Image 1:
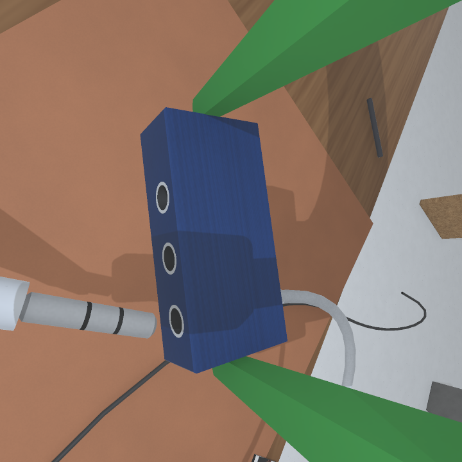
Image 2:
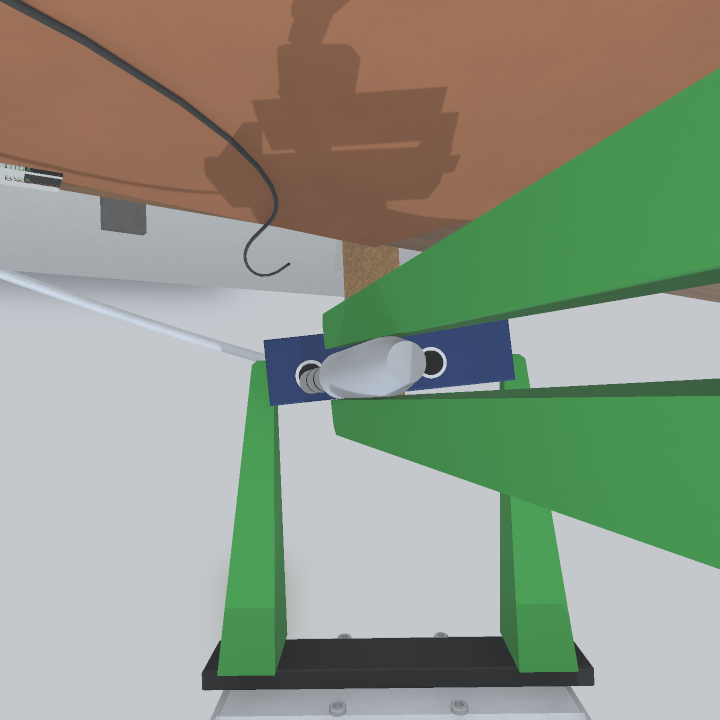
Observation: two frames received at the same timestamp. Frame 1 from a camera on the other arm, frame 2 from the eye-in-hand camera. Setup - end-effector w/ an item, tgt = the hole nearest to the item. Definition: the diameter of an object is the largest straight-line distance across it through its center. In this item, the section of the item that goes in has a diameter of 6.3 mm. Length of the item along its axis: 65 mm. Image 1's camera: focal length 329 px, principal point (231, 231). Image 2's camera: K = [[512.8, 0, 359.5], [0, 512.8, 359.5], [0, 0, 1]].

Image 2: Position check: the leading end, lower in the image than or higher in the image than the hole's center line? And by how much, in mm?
lower, 1.8 mm

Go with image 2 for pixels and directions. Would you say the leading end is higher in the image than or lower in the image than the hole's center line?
lower

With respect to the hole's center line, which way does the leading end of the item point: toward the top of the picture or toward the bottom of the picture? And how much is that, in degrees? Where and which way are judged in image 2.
down, 3.2 degrees

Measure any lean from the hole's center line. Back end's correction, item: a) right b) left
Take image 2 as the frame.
b

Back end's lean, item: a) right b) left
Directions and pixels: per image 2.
a

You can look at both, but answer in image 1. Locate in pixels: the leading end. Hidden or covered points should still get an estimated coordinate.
(153, 326)

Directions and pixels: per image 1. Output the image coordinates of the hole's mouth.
(176, 321)

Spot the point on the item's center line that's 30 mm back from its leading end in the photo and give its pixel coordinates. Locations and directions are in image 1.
(21, 305)

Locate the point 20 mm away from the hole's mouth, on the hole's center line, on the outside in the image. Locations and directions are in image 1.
(100, 339)

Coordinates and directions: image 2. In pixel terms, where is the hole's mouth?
(311, 375)

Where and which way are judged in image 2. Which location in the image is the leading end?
(310, 382)

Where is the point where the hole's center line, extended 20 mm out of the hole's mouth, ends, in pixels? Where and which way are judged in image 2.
(301, 375)

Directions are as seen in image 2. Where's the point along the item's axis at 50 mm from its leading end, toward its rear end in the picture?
(373, 368)

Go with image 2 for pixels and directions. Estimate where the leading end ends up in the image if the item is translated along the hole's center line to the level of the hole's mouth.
(313, 381)

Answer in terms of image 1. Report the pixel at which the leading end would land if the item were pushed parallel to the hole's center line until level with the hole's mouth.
(179, 320)
